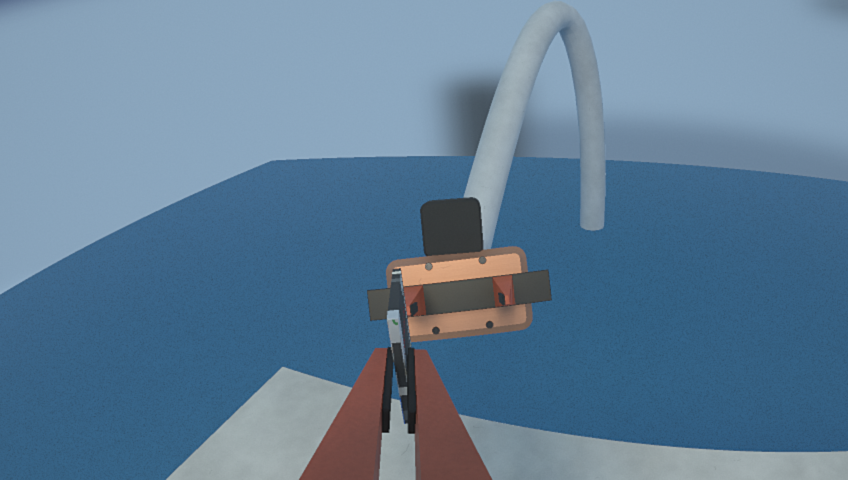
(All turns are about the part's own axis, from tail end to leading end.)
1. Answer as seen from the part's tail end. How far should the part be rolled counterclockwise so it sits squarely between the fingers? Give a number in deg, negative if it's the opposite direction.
-9
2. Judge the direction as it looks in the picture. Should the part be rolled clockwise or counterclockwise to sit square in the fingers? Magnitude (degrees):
Clockwise, 9°
